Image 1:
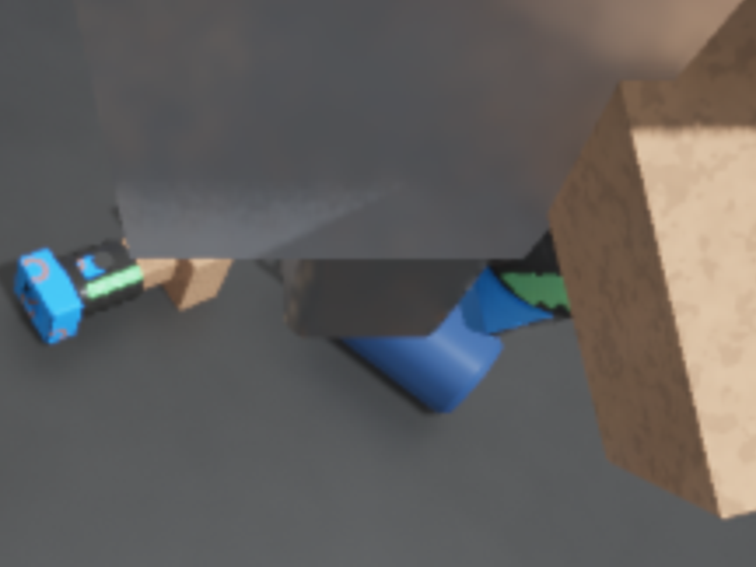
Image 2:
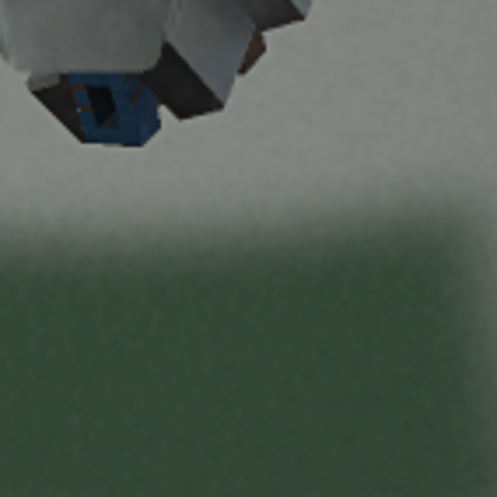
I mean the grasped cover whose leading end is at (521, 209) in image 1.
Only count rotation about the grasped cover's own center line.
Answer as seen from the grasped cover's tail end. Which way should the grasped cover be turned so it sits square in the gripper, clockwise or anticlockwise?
Clockwise
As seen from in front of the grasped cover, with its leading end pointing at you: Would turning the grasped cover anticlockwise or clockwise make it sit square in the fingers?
Anticlockwise
